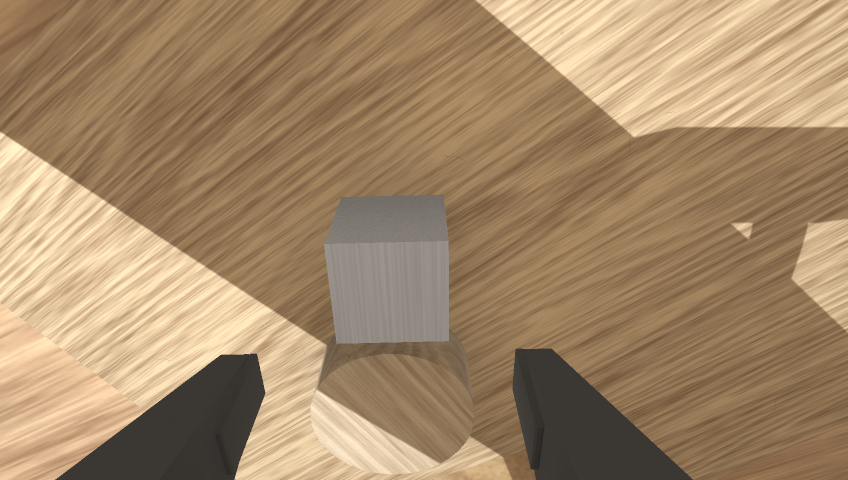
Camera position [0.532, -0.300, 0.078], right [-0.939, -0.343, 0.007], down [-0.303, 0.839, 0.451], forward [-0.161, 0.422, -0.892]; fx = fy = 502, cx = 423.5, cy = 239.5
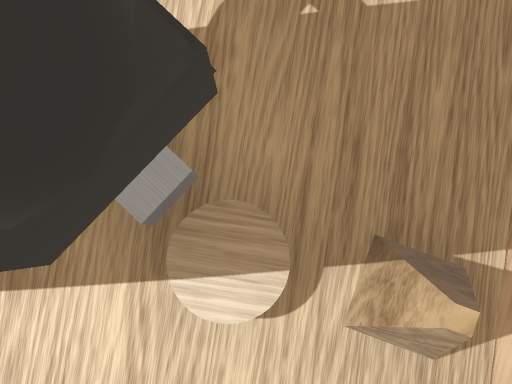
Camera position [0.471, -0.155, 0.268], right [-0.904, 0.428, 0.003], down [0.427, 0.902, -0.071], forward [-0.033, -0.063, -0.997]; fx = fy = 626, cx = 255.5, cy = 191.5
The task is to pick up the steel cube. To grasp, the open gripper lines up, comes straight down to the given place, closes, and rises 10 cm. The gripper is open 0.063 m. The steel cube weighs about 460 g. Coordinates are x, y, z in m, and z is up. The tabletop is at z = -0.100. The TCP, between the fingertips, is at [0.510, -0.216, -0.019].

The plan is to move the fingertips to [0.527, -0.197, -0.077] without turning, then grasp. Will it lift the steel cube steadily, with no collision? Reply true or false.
false
